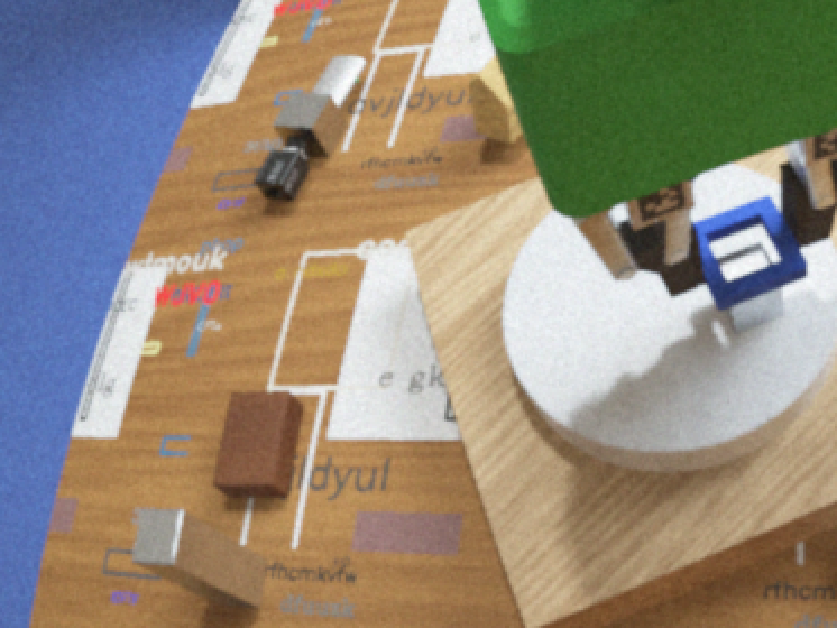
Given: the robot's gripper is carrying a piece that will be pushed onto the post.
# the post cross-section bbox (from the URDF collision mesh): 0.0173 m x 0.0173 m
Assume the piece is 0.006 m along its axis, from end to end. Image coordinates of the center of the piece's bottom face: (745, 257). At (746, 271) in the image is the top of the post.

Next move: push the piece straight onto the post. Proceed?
Yes. It's lined up and straight, so slide it straight on.

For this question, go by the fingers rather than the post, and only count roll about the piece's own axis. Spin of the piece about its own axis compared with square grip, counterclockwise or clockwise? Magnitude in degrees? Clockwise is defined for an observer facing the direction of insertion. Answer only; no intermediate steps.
0°

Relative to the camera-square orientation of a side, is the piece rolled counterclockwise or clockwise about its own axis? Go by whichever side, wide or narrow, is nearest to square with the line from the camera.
counterclockwise

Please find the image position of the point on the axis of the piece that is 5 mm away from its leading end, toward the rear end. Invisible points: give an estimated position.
(744, 248)

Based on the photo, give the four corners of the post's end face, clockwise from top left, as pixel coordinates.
(710, 259), (761, 240), (783, 282), (731, 302)

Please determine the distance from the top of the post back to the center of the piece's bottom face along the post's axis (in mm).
7.6 mm

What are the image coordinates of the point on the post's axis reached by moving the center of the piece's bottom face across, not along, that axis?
(745, 257)

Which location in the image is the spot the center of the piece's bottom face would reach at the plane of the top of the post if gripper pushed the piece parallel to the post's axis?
(746, 271)

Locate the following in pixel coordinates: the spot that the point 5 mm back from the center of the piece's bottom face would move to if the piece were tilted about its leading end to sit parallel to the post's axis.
(744, 248)
